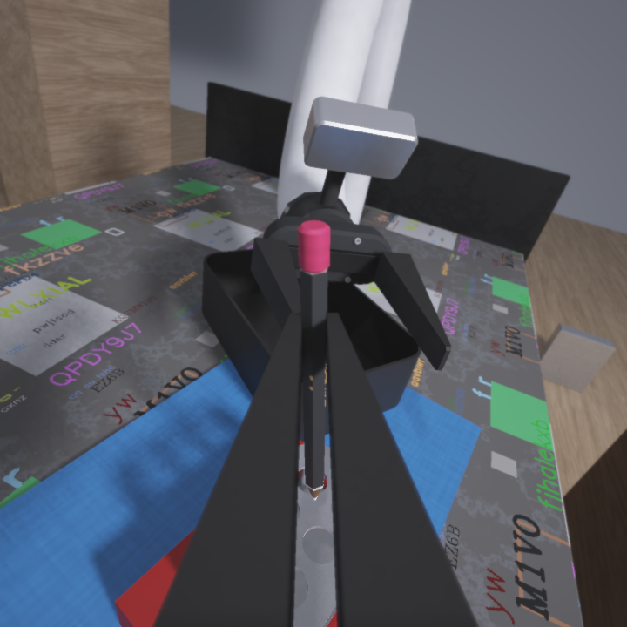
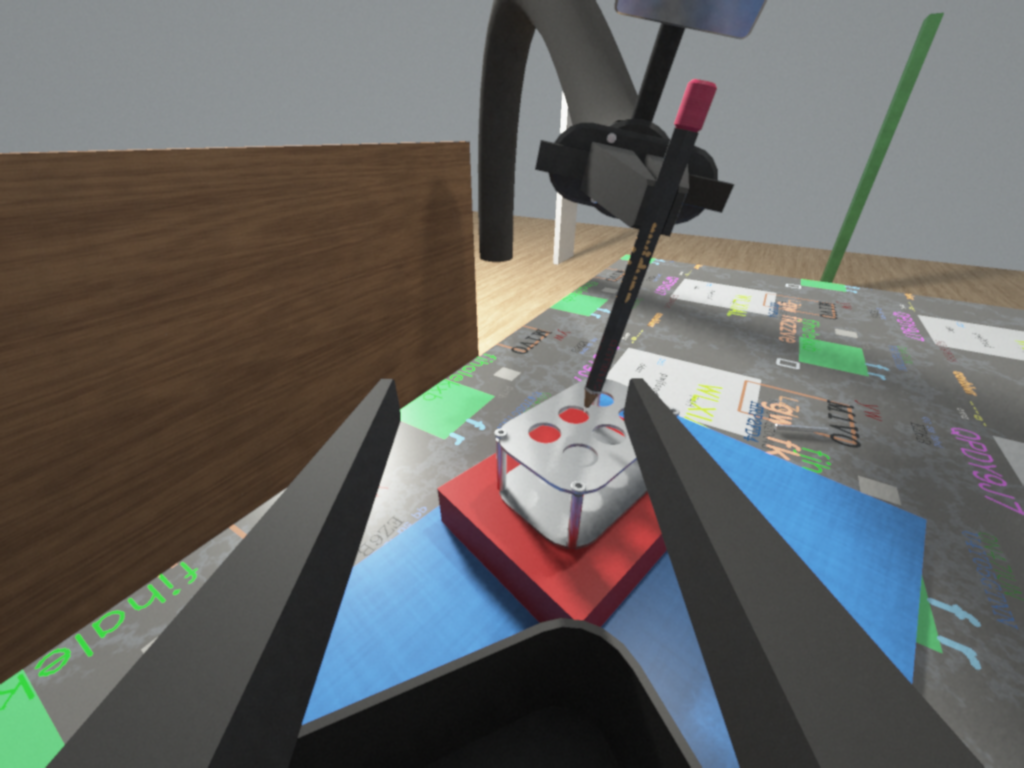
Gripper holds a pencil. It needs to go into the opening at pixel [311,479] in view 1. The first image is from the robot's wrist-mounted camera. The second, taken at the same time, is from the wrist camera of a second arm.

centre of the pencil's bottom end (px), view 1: (314, 499)
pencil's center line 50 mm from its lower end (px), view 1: (314, 422)
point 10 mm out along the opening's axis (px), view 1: (315, 467)
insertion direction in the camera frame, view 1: [-0.18, 0.82, 0.55]
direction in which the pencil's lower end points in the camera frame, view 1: [0.00, 0.83, 0.55]
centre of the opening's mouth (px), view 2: (580, 454)
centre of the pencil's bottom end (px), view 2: (584, 411)
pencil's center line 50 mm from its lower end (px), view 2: (619, 314)
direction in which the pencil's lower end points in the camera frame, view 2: [-0.19, 0.82, 0.54]
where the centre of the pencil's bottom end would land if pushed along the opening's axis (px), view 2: (582, 431)
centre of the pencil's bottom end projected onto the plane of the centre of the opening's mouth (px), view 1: (310, 513)
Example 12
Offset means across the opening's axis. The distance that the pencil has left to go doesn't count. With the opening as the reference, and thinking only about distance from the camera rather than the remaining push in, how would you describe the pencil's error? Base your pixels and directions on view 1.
Closer to the camera than the target
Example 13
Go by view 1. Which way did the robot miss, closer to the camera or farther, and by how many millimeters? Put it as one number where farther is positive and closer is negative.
-17 mm
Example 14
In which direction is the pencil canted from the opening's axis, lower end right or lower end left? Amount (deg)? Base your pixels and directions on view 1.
right, 10 degrees
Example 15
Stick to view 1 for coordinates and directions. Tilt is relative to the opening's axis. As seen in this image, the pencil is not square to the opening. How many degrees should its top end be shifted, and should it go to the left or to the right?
10 degrees, to the right
